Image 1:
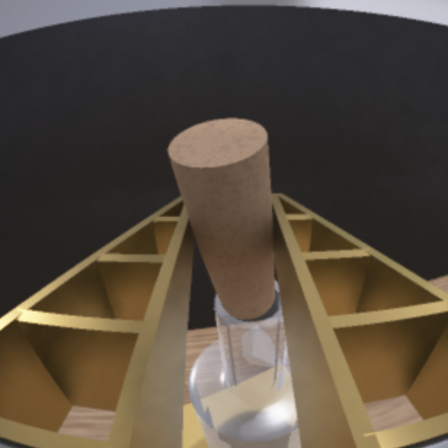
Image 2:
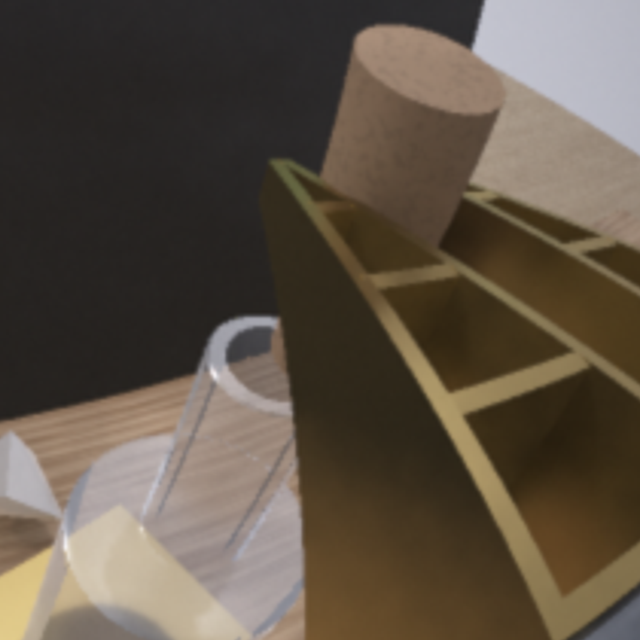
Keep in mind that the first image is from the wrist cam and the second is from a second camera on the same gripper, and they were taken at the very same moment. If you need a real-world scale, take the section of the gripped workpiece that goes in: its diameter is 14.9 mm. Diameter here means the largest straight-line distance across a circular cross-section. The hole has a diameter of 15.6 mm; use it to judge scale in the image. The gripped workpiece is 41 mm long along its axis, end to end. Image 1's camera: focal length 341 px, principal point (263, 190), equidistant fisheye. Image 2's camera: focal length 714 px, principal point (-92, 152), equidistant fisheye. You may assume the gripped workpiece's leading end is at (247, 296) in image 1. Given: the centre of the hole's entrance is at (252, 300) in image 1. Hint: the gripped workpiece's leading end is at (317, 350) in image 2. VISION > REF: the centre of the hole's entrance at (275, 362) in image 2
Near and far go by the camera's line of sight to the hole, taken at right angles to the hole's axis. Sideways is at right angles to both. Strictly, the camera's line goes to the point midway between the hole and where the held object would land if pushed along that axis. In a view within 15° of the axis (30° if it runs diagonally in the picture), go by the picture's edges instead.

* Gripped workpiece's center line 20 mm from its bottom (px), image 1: (235, 236)
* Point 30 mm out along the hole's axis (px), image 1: (250, 206)
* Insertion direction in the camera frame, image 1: [-0.01, 0.88, 0.48]
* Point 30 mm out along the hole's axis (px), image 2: (343, 180)
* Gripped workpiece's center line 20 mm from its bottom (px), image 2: (370, 234)
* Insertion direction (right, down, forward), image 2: [-0.01, 0.88, 0.48]
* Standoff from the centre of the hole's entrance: 10.1 mm
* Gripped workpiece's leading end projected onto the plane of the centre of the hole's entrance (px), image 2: (291, 404)
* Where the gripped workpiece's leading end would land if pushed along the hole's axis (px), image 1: (248, 323)
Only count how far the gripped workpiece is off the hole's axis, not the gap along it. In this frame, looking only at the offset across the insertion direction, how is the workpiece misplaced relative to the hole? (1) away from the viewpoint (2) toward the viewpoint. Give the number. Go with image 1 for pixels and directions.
2
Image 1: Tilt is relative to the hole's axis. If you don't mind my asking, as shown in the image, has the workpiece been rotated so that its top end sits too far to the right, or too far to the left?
Its top end sits 6° too far to the left.
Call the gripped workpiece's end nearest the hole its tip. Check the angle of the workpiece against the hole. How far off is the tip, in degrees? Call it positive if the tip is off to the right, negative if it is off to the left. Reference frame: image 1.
+6°
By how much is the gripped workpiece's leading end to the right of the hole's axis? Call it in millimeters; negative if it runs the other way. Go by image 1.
-1.2
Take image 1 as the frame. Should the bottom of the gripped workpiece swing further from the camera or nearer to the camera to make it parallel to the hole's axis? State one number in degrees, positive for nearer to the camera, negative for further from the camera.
8
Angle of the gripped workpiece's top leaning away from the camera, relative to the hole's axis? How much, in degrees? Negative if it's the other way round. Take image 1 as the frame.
-8
